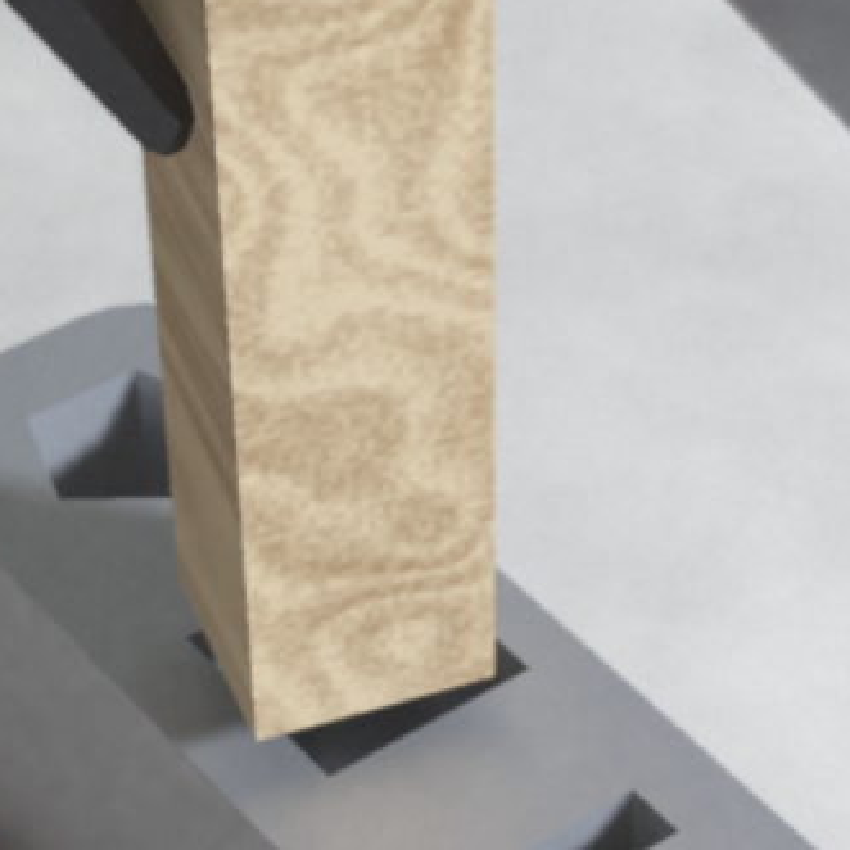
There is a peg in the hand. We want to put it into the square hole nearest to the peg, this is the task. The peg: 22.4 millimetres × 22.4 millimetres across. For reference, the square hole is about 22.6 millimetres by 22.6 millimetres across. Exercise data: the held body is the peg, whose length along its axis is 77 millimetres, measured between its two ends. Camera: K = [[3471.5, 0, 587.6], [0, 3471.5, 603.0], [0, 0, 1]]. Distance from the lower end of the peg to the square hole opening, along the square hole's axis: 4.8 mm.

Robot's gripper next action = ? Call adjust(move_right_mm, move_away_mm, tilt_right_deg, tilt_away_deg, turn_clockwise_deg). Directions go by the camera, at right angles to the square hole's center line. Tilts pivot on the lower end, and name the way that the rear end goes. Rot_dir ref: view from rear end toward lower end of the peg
adjust(2.0, 1.5, 0, 0, -16)

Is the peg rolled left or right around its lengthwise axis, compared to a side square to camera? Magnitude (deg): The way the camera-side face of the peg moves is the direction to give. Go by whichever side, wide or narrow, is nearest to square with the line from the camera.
right, 18 degrees

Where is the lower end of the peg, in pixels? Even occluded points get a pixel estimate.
[334, 626]

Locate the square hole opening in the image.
[357, 653]

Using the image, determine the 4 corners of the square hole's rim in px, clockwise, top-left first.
[186, 637], [384, 537], [530, 668], [328, 777]

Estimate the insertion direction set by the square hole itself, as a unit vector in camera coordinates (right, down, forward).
[-0.02, 0.73, 0.69]

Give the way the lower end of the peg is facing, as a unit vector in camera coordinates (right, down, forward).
[-0.02, 0.73, 0.69]

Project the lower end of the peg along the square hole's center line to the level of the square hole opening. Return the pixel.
[336, 665]

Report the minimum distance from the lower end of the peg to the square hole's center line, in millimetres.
2.5 mm
